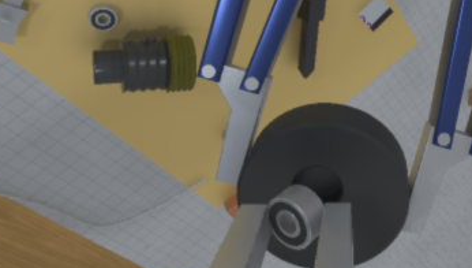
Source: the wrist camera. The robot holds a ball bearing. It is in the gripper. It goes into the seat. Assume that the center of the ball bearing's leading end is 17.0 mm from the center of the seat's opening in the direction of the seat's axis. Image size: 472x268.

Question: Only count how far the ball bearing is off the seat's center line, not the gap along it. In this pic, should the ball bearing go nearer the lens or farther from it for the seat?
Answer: Farther
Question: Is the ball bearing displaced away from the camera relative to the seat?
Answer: No
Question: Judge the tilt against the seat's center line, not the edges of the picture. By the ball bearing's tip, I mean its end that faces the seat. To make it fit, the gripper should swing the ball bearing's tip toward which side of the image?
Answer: Left
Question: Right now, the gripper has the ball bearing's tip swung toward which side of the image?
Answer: Right
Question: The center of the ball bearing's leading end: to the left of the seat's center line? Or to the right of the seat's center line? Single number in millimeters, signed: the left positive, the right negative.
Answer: 2
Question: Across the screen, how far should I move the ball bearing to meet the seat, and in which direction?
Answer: 2 mm to the right
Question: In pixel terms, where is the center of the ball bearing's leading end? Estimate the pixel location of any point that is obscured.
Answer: (304, 209)
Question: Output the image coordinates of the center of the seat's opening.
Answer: (316, 189)
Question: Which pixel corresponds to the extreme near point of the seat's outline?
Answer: (321, 168)
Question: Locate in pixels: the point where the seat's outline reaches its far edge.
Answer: (311, 210)
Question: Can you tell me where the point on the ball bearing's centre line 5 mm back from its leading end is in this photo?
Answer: (294, 218)
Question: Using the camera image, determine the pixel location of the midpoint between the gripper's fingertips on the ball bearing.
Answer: (297, 219)
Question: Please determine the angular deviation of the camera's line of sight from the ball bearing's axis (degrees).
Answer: 51°
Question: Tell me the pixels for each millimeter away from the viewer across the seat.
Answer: 2.5
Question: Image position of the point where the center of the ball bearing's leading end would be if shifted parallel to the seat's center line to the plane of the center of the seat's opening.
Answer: (312, 178)
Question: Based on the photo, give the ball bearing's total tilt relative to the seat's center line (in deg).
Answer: 30°
